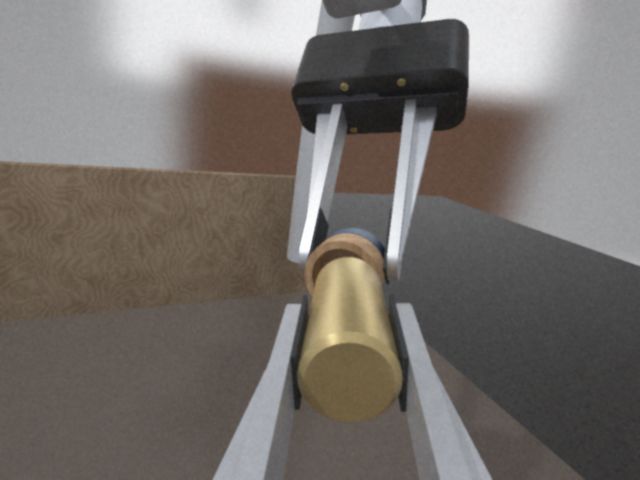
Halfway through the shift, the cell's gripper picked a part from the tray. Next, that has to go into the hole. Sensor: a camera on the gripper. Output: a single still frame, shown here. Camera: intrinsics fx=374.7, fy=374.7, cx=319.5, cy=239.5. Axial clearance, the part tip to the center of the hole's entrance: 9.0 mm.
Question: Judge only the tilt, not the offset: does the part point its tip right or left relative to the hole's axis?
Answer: left
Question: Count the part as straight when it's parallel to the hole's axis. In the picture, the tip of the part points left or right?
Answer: left
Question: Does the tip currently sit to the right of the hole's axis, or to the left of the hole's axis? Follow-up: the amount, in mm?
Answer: right, 5.3 mm
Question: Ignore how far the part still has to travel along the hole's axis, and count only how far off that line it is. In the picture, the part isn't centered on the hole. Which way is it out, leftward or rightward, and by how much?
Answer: Rightward, 5.3 mm
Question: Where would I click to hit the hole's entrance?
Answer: (341, 278)
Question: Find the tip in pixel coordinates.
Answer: (347, 286)
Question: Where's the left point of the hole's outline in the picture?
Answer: (311, 275)
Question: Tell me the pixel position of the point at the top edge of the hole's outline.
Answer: (341, 248)
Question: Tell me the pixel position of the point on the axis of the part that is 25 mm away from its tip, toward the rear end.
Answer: (348, 312)
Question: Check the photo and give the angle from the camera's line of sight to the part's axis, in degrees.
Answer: 22 degrees
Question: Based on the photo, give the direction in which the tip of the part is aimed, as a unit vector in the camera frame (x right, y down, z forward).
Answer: [0.07, -0.26, 0.96]
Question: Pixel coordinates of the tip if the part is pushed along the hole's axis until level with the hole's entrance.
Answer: (352, 279)
